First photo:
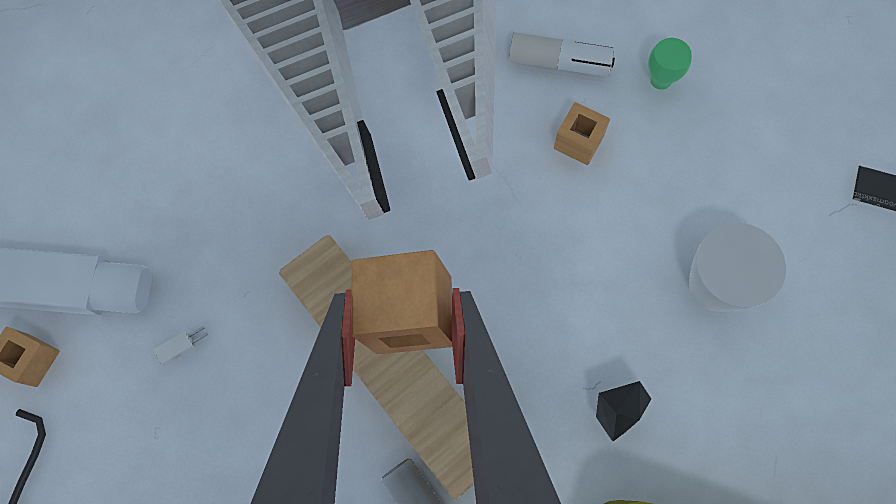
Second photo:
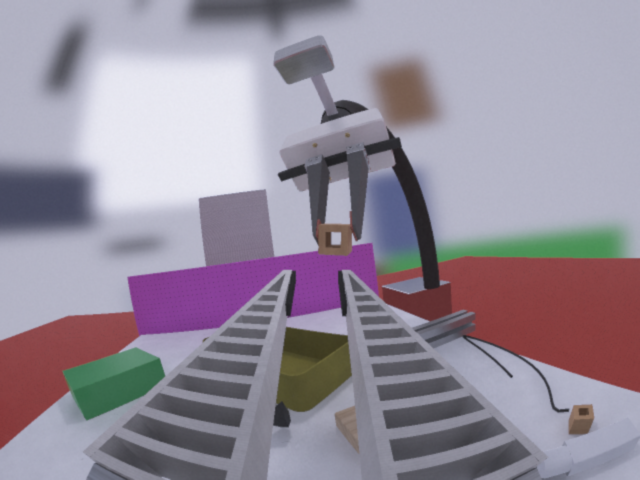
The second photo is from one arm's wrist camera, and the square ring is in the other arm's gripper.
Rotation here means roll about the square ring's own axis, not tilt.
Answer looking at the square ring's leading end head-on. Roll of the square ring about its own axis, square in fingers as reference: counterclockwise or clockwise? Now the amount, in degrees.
15° clockwise
